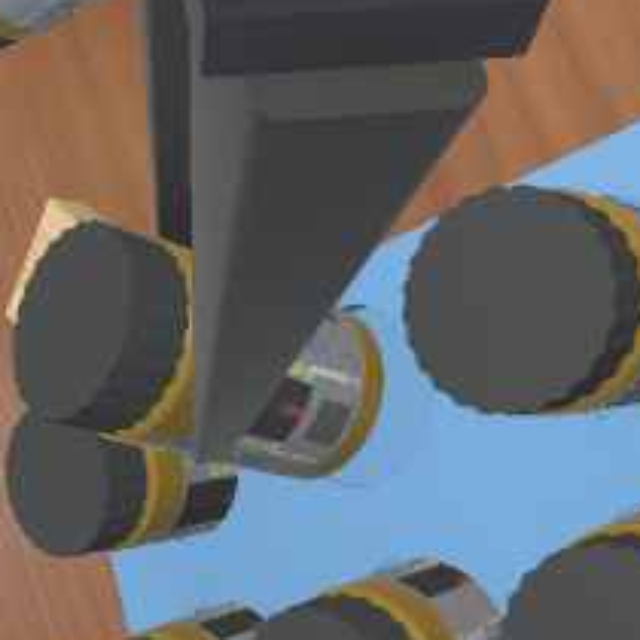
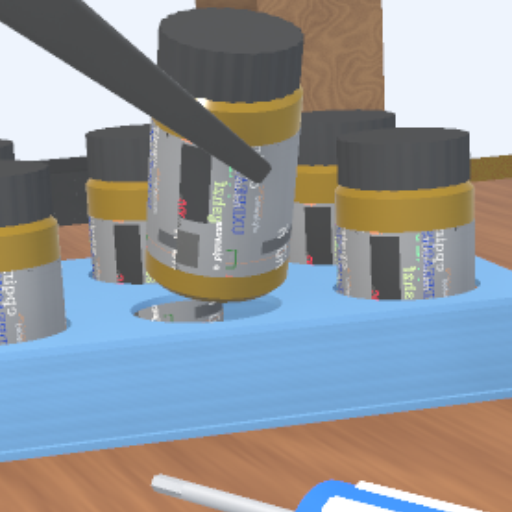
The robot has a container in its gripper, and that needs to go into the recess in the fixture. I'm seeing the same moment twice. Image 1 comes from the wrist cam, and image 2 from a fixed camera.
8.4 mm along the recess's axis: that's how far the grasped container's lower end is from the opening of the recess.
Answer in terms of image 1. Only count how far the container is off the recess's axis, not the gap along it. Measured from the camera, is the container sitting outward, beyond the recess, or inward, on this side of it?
Outward
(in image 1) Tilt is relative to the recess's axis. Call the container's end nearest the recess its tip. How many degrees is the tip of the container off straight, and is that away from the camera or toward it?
6°, toward the camera
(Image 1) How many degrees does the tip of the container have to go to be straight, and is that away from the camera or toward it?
6°, away from the camera
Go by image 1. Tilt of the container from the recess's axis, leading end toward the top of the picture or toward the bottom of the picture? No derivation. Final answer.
Down
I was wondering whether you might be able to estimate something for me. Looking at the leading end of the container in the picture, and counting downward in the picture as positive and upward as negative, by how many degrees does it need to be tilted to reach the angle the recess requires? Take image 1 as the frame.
-14°
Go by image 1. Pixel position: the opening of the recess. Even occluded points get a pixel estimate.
[354, 397]
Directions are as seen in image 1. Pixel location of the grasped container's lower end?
[320, 395]
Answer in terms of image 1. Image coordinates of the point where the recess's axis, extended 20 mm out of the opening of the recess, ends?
[300, 401]
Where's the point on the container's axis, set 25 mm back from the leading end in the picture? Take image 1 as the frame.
[236, 370]
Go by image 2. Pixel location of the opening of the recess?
[206, 306]
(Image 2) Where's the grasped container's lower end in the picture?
[215, 274]
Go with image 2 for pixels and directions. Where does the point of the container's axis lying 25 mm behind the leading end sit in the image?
[221, 184]
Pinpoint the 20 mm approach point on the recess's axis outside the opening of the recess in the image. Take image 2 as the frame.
[201, 230]
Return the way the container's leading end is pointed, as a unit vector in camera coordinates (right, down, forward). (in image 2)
[-0.08, 0.85, 0.53]
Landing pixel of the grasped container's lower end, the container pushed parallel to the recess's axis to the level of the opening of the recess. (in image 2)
[217, 306]
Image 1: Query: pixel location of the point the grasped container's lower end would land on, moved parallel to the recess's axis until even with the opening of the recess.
[342, 393]
